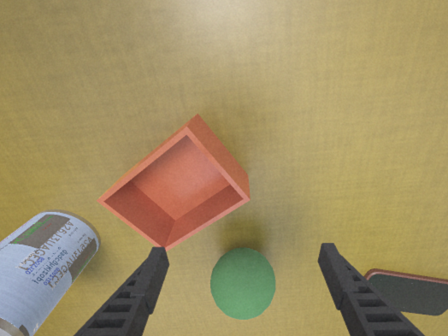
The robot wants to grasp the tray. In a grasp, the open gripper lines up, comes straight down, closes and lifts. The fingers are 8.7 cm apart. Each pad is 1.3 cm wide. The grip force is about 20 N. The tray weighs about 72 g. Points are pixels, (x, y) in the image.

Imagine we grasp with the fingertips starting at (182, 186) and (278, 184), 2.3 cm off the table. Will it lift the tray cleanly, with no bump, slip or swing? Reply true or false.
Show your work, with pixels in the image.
Way in: clear.
The fingers overlap it by 2.2 cm from their tips.
Width at the pads: 1.3 cm
Once gripped, the pads press on it about 20° from head-on.
Weight: about 72 g
Center of mass: (181, 183), 5.8 cm horizontally from the middle of where it's gripped
The pads can hold that.
Answer: true
